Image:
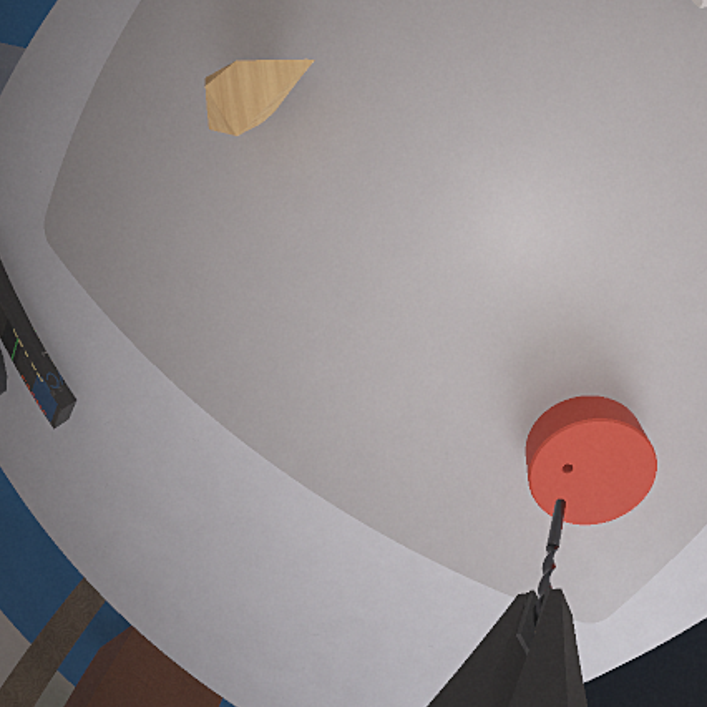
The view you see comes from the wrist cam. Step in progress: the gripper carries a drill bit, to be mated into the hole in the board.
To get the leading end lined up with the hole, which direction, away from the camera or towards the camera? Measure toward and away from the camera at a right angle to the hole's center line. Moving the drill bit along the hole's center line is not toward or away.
Away
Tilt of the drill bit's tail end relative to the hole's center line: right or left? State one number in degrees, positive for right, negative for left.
-11
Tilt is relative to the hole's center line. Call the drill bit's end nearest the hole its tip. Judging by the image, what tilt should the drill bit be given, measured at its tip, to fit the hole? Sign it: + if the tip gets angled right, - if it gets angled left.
-11°
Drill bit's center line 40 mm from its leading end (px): (546, 579)
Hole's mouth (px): (567, 468)
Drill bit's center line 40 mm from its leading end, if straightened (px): (578, 587)
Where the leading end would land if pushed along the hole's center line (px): (552, 460)
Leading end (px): (560, 502)
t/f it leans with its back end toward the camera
true
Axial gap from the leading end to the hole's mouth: 2.73 cm
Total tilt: 13 degrees
